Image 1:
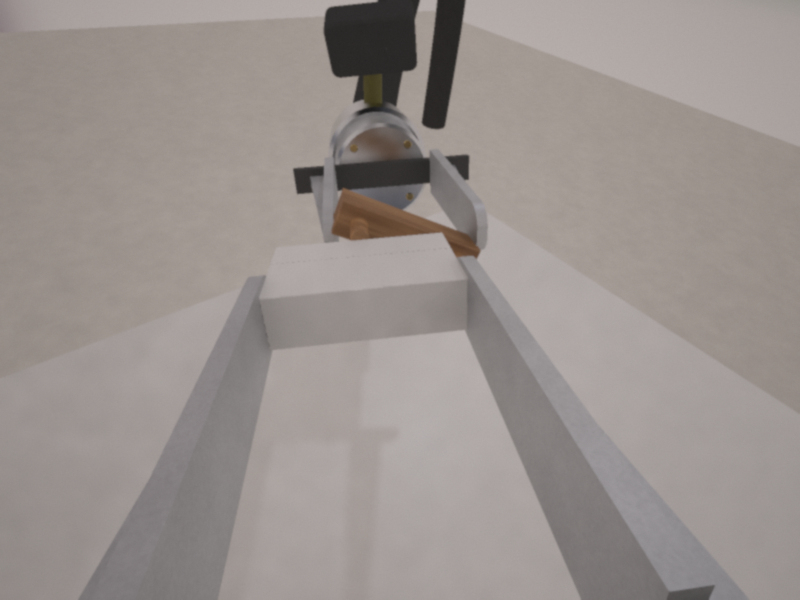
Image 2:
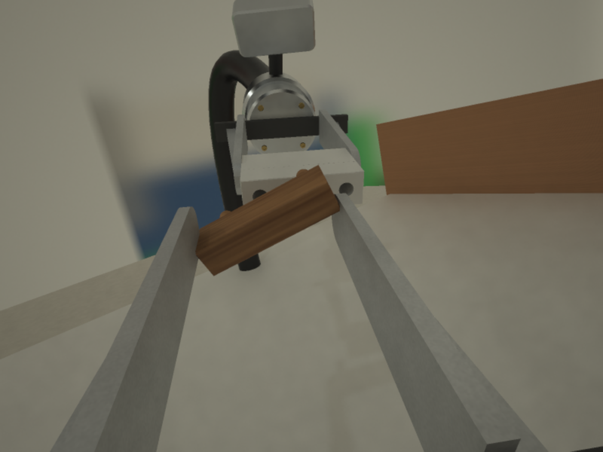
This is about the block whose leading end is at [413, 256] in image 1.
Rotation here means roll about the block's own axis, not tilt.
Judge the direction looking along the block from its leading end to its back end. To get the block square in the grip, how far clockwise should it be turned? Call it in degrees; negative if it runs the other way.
-25

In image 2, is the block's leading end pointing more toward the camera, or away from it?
Away
